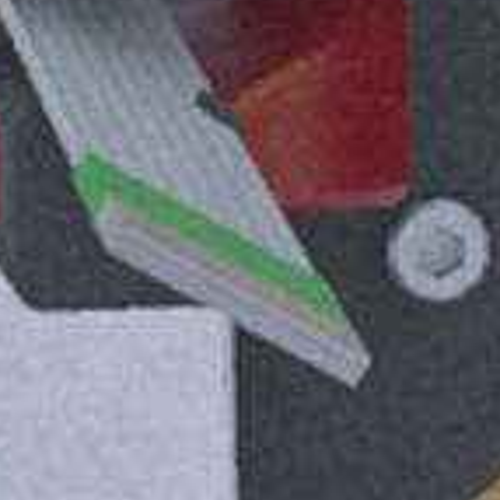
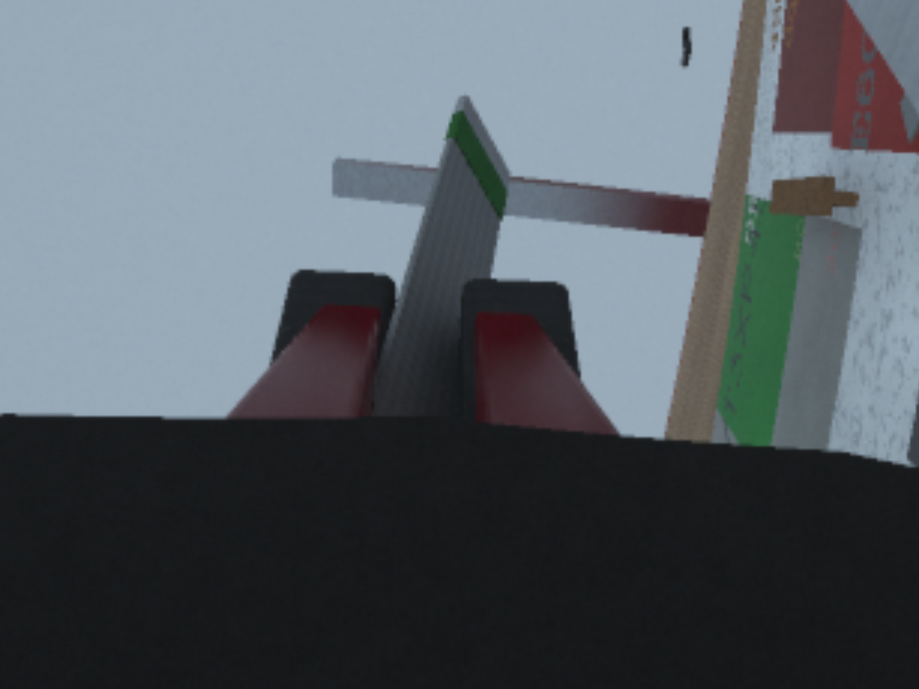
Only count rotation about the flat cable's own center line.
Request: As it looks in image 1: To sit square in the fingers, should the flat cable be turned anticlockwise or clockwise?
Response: Anticlockwise
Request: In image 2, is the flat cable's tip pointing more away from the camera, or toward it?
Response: Away
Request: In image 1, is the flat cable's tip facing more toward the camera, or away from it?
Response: Toward
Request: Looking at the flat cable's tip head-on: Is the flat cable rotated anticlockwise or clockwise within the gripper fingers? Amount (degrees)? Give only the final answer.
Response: Clockwise, 31 degrees
